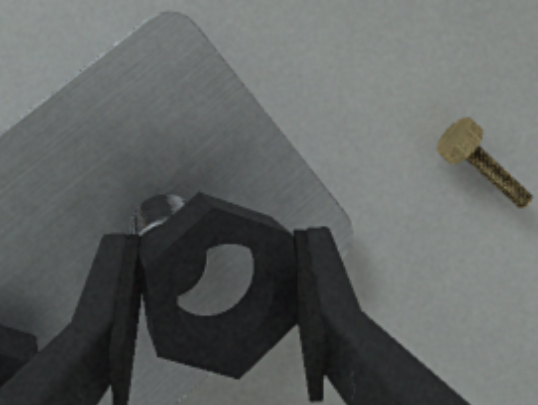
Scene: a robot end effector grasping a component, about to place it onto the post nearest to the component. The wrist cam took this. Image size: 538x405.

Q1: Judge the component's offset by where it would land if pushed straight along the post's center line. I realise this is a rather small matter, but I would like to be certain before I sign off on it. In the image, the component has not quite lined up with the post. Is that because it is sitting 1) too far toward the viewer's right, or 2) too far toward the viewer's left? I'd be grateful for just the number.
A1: 1
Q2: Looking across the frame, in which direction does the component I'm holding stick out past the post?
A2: To the right.
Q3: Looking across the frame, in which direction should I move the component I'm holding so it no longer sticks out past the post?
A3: To the left.
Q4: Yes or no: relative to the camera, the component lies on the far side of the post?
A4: Yes
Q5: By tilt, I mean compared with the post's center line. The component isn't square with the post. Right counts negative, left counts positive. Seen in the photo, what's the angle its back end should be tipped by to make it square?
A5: 6°
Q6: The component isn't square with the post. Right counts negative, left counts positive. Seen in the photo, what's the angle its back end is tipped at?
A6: -6°
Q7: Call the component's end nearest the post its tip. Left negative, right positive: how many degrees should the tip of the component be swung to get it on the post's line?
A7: 6°
